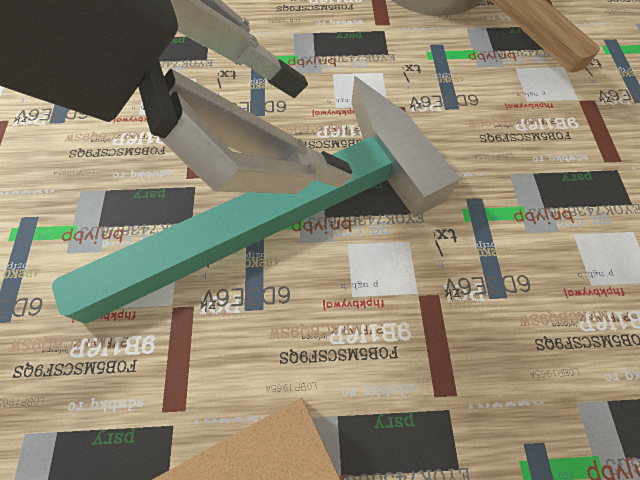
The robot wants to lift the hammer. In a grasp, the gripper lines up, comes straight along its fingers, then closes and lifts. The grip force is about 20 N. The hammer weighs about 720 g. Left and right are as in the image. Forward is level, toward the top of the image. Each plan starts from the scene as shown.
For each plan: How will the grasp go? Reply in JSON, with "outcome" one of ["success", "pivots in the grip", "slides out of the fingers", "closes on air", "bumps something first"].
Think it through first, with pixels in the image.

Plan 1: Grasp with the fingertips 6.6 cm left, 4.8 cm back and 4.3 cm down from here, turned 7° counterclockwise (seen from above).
Open fingertips: (204, 189) and (240, 265)
Their height above the table: 1.6 cm
Way in: clear.
The fingers overlap it by 1.2 cm from their tips.
Width at the pads: 2.6 cm
Once gripped, the pads press on it head-on.
Weight: about 720 g
Center of mass: (382, 159)
That's more twist than the pads can resist.
Answer: {"outcome": "pivots in the grip"}

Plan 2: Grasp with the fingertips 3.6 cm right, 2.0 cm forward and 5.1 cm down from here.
Open fingertips: (349, 121) and (383, 186)
Their height above the table: 0.8 cm
Way in: clear.
The fingers overlap it by 2.3 cm from their tips.
Width at the pads: 2.7 cm
Once gripped, the pads press on it head-on.
Weight: about 720 g
Center of mass: (382, 159)
The pads can hold that.
Answer: {"outcome": "success"}
